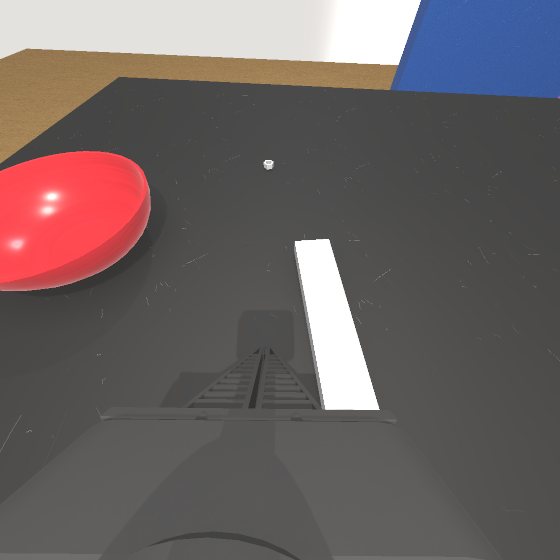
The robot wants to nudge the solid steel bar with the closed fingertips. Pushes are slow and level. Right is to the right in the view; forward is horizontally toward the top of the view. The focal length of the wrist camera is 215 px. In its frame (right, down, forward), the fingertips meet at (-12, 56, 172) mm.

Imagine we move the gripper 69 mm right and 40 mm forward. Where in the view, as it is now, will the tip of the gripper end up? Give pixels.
(343, 303)

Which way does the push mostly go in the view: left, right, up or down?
right

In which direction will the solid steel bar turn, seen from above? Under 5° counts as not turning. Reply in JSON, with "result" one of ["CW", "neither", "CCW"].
{"result": "CW"}
